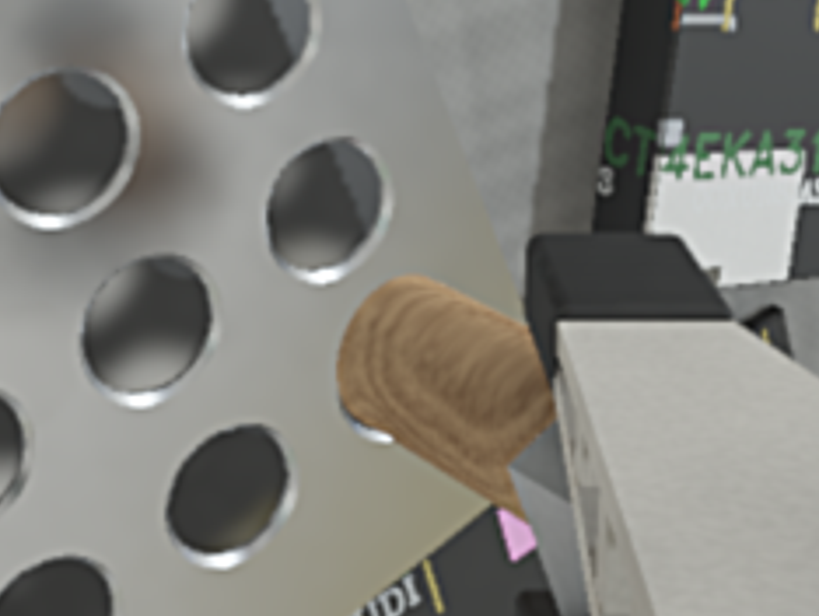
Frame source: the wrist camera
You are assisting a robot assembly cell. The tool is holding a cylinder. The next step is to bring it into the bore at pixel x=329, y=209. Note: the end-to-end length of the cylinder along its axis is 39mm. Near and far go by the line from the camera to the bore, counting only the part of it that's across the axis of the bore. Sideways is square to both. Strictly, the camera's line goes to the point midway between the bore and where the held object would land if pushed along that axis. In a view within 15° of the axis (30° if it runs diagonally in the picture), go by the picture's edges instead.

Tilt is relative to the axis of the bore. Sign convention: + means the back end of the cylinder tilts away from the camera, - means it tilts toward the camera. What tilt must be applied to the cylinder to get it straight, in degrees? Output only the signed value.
-6.3
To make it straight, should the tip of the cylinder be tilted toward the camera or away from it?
The tip should be tilted 6.3° away from the camera.
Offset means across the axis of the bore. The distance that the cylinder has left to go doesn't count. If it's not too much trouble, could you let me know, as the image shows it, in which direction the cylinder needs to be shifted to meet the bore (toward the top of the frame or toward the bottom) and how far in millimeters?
Toward the top of the frame, 8 mm
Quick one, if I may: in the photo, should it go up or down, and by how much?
Up, 8 mm
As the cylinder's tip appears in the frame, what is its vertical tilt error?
Tip tilted down
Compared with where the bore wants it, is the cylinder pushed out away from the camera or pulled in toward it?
Pulled in
